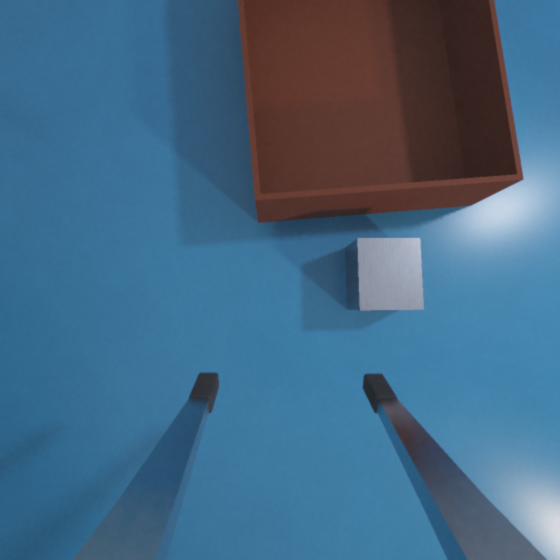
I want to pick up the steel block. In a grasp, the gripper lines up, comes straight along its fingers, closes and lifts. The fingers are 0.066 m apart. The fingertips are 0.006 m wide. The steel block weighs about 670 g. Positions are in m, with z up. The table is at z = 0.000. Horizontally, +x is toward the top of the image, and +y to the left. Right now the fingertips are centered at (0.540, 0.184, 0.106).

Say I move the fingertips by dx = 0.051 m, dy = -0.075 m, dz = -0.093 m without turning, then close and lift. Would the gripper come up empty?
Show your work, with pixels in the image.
Open fingertips: (335, 283) and (418, 284)
Their height above the table: 0.013 m
Way in: clear.
The fingers overlap it by 0.025 m from their tips.
Width at the pads: 0.046 m
Once gripped, the pads press on it head-on.
Weight: about 670 g
Center of mass: (381, 276)
The pads can hold that.
Answer: No.

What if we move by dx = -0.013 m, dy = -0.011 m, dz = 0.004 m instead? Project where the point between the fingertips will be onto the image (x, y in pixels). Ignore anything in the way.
(316, 413)

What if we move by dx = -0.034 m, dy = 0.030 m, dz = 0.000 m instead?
(225, 459)
